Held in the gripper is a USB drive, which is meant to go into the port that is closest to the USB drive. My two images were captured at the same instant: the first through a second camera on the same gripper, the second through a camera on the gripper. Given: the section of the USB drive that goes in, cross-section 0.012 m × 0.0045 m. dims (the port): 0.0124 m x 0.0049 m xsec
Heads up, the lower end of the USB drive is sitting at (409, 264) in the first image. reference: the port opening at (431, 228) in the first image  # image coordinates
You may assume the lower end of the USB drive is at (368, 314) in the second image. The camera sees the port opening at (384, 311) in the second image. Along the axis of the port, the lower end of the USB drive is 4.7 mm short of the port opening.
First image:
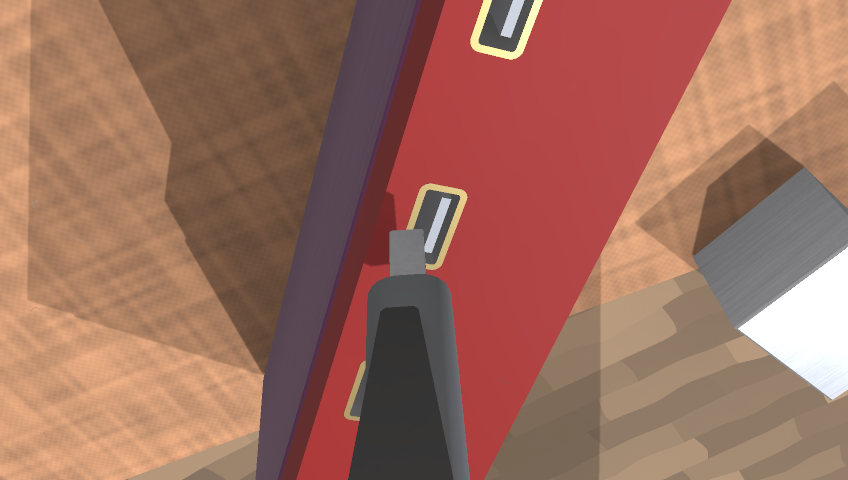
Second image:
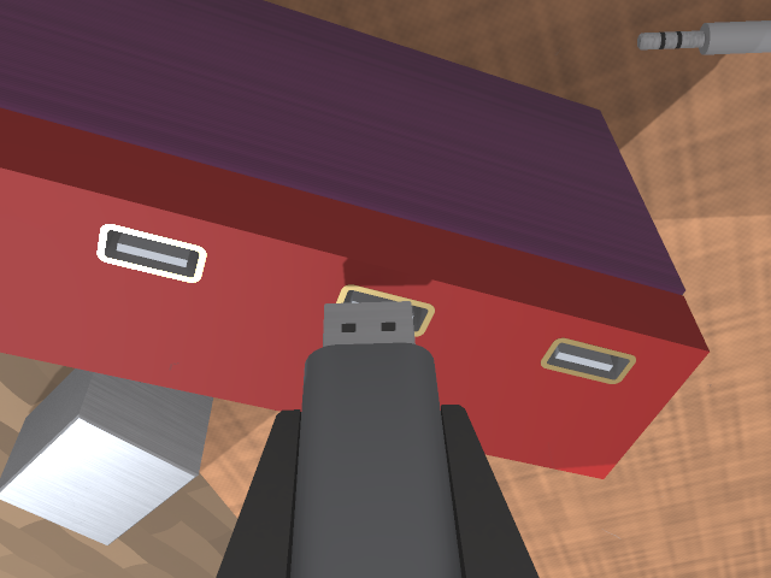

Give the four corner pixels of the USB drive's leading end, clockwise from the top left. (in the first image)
(389, 229), (423, 227), (427, 296), (396, 298)
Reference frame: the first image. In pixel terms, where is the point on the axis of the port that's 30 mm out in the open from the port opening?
(459, 386)
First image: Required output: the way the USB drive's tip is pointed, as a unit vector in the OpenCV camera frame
[-0.04, -0.59, 0.80]
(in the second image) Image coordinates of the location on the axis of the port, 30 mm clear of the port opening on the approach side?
(388, 478)
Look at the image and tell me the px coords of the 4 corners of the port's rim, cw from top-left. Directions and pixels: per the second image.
(348, 288), (429, 309), (417, 332), (338, 313)
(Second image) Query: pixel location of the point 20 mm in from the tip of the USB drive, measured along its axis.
(371, 417)
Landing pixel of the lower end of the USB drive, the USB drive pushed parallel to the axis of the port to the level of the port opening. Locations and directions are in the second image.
(368, 292)
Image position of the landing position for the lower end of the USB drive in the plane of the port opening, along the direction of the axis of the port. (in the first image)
(406, 243)
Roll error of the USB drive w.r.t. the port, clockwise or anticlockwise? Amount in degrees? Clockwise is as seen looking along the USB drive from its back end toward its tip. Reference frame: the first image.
19.6° anticlockwise
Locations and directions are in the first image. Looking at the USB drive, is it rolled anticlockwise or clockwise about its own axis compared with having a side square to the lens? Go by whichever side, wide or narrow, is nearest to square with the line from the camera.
Anticlockwise
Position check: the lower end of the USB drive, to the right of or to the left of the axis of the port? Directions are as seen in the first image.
Left
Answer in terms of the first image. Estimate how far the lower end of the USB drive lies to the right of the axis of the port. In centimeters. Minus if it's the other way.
-0.38
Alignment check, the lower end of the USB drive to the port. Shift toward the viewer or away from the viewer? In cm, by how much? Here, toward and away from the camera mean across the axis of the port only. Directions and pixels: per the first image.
0.20 cm toward
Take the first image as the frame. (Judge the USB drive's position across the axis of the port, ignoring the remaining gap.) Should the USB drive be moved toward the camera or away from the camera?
toward the camera
